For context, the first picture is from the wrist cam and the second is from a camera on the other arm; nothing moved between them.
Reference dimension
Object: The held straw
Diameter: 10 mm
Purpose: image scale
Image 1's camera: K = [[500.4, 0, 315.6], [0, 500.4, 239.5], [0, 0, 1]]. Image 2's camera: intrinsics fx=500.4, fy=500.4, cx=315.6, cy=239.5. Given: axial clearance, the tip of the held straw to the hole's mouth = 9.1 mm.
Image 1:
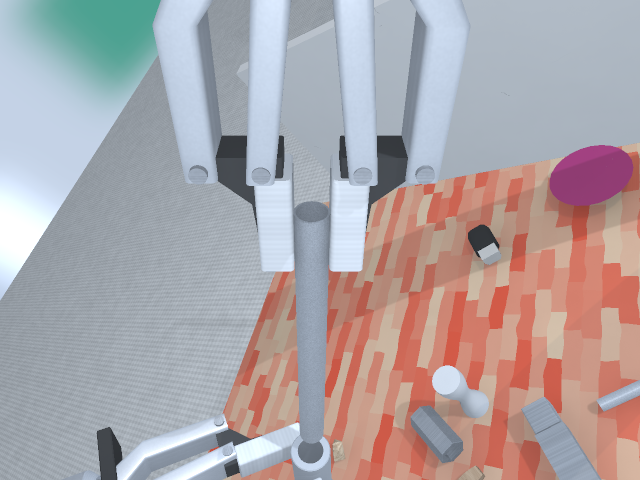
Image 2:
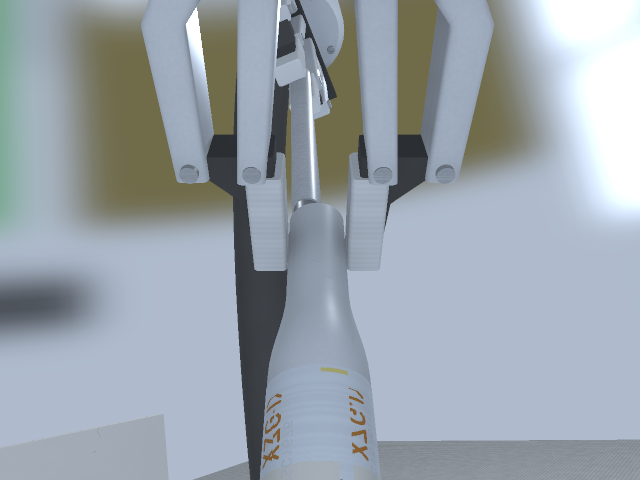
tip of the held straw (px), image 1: [311, 432]
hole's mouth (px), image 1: [310, 450]
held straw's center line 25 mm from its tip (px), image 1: [311, 398]
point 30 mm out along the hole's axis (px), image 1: [307, 416]
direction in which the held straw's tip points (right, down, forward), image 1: [-0.01, 0.76, 0.65]
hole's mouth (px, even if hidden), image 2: [316, 223]
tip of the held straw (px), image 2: [306, 210]
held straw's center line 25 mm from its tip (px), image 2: [304, 170]
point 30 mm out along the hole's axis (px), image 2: [315, 168]
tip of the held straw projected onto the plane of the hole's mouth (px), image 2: [306, 228]
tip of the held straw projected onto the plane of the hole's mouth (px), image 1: [312, 441]
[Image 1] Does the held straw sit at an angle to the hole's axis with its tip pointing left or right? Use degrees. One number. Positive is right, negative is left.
-2
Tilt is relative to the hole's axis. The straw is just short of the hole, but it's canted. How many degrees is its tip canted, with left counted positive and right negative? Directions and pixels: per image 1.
+2°
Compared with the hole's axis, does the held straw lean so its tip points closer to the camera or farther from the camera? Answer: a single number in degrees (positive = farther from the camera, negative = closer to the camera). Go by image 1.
-3
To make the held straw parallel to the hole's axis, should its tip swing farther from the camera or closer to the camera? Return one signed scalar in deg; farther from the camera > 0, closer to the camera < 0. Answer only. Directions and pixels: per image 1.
3
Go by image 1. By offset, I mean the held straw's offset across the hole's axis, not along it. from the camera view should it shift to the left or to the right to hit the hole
to the left
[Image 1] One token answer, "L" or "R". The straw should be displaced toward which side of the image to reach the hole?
L
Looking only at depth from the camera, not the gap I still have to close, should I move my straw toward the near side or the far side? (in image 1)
Toward the near side.
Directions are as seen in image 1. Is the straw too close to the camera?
No.
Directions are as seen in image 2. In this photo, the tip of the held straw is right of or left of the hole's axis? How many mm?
3.1 mm left
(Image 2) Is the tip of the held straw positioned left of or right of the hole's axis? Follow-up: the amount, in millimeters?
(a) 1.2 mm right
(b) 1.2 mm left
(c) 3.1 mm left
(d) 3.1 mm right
c
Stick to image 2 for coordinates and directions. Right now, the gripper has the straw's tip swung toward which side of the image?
Right
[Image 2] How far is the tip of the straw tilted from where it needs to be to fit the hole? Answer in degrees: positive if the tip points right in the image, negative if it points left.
+2°
